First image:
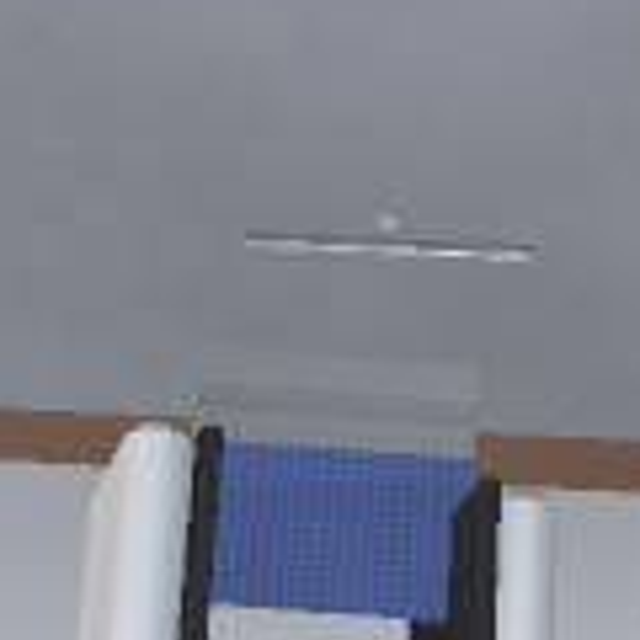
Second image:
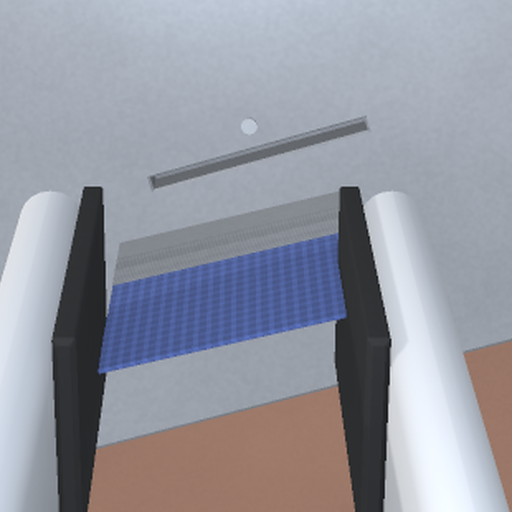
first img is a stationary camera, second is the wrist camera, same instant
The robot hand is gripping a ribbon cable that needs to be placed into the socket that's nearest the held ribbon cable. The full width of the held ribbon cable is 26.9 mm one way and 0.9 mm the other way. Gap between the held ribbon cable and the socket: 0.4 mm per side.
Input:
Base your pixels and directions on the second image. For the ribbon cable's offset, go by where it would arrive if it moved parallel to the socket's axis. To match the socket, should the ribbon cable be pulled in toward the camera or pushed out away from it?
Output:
Pulled in
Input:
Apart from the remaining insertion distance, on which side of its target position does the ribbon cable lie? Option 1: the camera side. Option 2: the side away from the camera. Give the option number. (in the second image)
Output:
2
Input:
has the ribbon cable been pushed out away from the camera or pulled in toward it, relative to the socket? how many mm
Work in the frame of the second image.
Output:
pushed out away from the camera, 4.1 mm
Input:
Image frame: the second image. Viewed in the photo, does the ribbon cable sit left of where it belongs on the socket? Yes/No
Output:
Yes
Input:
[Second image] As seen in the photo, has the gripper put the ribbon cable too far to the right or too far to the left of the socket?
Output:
It has put it too far to the left.
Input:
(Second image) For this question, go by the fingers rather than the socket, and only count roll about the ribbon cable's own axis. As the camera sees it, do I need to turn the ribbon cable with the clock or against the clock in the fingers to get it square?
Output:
with
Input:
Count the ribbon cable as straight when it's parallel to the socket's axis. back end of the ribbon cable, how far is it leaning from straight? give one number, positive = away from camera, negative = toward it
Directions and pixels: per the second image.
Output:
+4°
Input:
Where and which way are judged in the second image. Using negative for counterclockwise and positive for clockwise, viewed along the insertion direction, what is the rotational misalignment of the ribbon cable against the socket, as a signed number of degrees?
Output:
+2°
